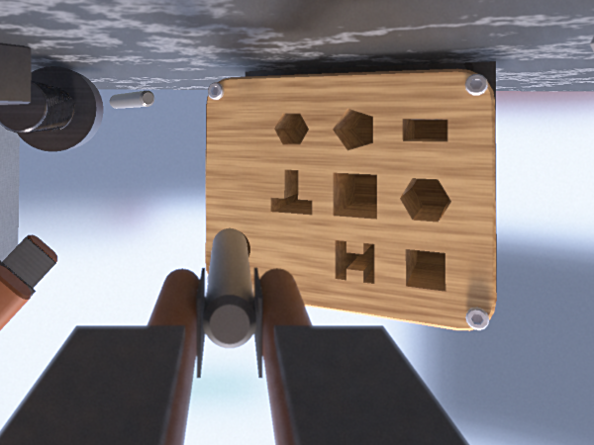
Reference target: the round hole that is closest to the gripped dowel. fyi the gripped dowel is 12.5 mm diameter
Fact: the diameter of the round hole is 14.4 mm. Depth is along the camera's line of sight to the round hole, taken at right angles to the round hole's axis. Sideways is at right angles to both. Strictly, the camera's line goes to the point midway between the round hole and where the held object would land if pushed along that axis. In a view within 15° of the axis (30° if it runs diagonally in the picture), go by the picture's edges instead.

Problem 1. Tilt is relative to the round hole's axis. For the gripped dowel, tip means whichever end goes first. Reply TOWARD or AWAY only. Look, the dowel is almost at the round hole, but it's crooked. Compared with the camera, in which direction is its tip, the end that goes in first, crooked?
AWAY
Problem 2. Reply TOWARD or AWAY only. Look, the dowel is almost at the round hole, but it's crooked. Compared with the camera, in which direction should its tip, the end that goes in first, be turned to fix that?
TOWARD
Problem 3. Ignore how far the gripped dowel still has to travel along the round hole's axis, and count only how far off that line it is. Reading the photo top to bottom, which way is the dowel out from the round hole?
Toward the top
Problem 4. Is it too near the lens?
Yes
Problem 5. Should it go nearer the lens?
No
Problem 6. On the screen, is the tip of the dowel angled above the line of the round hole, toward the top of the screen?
Yes
